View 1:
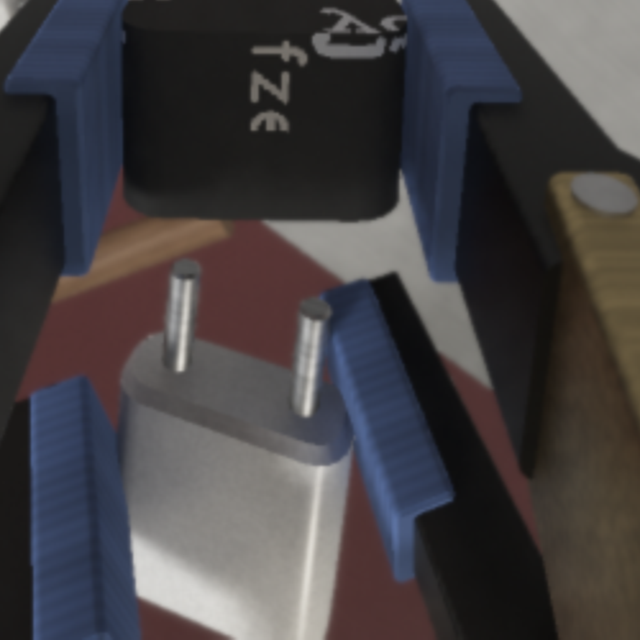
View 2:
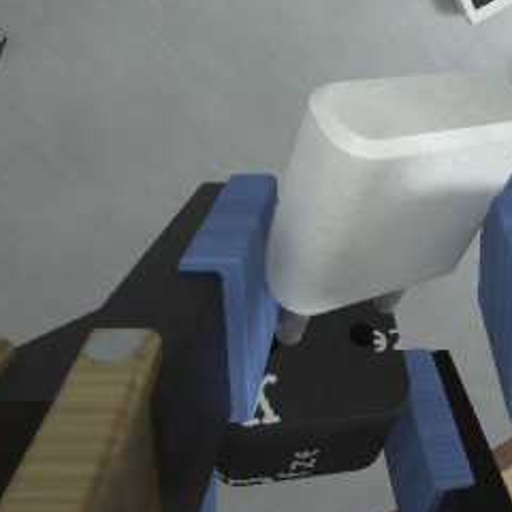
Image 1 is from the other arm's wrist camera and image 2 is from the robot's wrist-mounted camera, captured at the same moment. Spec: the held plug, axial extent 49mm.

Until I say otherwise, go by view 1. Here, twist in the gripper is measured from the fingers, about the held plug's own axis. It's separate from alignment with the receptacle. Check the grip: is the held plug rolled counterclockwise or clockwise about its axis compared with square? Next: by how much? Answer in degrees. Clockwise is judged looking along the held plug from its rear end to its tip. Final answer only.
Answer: Counterclockwise, 29°
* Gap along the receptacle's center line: 16.1 mm

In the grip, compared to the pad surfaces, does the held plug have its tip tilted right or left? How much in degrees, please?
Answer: Right, 17°
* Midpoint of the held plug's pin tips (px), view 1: (249, 285)
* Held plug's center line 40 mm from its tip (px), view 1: (222, 530)

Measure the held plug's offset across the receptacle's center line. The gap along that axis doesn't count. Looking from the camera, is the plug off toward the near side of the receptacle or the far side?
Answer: Near side
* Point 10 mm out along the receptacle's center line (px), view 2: (323, 308)

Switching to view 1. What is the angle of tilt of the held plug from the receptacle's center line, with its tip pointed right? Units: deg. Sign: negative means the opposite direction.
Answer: 5

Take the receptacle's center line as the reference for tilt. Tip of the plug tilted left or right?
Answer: Right
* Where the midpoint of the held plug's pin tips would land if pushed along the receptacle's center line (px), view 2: (322, 367)
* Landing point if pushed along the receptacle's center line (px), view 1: (250, 178)
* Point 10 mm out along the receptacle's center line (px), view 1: (255, 219)

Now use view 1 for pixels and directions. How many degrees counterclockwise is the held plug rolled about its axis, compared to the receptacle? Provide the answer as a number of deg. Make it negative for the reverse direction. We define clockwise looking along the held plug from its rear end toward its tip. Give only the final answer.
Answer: 17
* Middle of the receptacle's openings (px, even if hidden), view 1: (256, 155)
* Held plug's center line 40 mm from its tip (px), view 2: (413, 151)
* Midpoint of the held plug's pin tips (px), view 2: (337, 318)

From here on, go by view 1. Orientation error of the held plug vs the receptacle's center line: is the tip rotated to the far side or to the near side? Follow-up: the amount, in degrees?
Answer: 0°
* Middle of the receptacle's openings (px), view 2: (314, 338)

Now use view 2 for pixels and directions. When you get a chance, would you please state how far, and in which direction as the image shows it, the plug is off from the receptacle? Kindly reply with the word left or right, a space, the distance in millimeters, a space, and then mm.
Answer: right 3.0 mm

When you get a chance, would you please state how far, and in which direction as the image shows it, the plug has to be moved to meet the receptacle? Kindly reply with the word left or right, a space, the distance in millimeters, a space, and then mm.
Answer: left 3.0 mm

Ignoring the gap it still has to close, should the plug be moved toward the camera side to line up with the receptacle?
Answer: No

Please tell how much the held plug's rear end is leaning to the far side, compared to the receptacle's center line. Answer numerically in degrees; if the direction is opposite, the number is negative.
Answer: 2

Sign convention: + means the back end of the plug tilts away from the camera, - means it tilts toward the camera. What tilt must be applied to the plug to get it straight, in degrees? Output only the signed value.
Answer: -2
